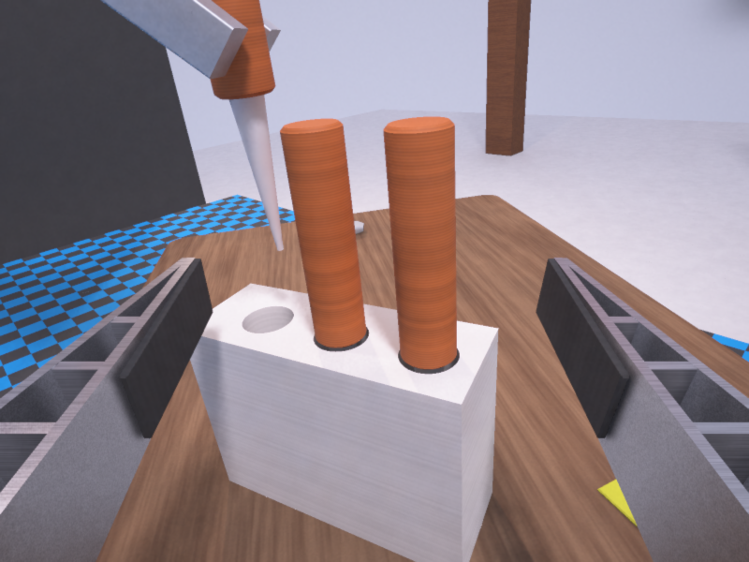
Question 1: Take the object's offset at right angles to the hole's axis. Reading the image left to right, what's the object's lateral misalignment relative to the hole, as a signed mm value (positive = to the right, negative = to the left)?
+8 mm
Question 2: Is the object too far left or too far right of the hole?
right
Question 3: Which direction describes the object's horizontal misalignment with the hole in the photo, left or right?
Right
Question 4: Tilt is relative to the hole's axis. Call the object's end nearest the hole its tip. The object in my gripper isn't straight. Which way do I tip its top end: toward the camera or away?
Away from the camera.
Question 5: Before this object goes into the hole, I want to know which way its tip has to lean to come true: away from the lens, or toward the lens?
Toward the lens
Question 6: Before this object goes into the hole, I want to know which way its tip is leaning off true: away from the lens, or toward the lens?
Away from the lens
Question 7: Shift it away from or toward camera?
Away
